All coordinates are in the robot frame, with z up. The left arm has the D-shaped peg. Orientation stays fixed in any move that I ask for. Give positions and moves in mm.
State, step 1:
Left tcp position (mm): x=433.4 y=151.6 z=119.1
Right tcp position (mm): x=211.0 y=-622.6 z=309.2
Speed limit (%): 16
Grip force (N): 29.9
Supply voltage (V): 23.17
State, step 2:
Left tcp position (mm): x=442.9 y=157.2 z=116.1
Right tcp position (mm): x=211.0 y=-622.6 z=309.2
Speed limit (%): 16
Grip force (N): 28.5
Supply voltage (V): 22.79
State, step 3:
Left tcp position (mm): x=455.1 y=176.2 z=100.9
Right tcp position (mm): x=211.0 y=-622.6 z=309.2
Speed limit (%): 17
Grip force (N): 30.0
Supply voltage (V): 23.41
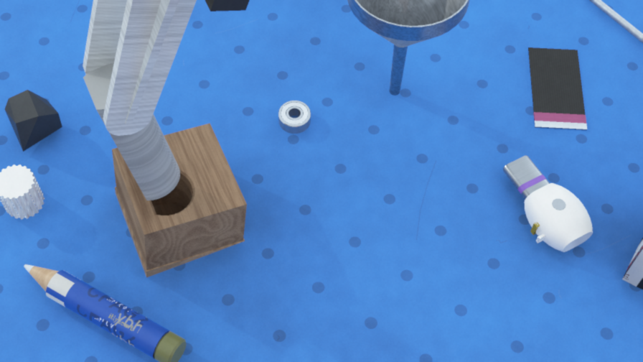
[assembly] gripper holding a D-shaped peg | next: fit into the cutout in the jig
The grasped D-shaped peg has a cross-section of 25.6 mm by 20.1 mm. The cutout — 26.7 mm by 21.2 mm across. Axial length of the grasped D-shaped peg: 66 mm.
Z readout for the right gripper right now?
309.2
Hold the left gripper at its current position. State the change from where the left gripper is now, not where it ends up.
x=0.0 y=0.0 z=0.0
